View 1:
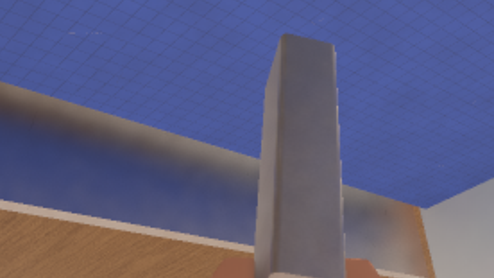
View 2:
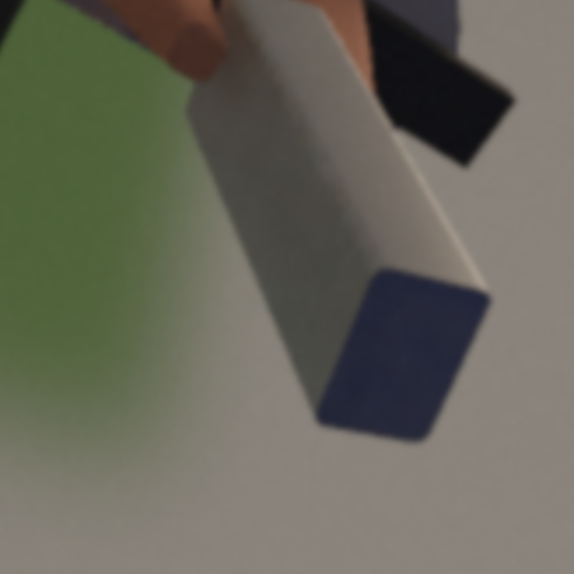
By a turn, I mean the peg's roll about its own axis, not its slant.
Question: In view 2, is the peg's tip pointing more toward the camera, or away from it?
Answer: Toward

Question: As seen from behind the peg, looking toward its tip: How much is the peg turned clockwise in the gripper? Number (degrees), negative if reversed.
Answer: 14

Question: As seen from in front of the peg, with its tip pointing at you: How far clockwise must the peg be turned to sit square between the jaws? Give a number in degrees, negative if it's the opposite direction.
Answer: 14

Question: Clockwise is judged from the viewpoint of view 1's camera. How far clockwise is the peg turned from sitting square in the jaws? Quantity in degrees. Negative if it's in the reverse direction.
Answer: 14

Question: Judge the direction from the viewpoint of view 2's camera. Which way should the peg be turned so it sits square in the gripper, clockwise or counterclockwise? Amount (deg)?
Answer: Clockwise, 14°
